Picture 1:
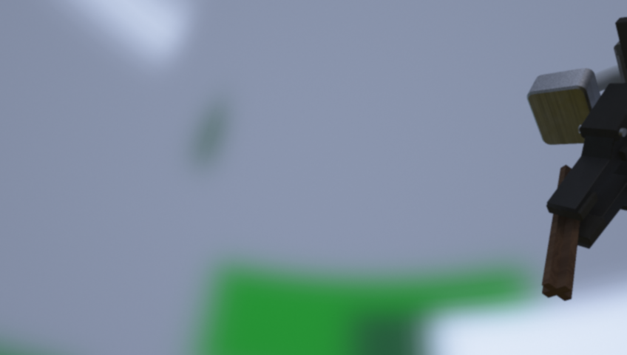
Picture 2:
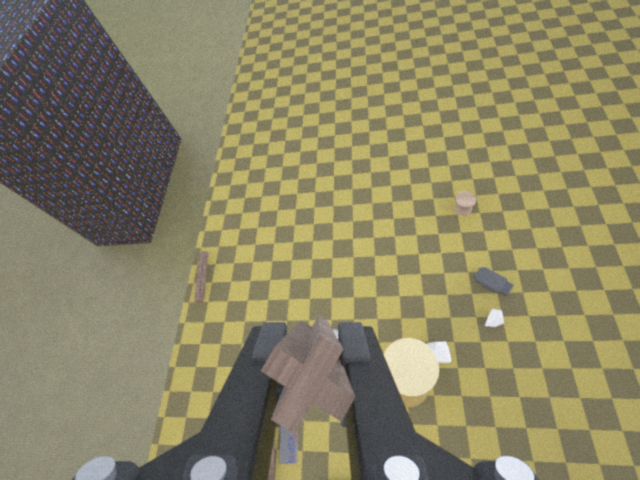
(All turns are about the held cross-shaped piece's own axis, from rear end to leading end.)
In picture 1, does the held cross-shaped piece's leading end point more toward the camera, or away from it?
Toward
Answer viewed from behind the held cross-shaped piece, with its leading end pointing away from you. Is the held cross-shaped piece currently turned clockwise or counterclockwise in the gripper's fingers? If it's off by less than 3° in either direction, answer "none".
Clockwise
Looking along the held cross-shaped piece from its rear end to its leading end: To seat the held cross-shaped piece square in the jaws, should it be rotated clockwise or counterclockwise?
Counterclockwise
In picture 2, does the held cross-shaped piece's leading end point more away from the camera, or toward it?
Away
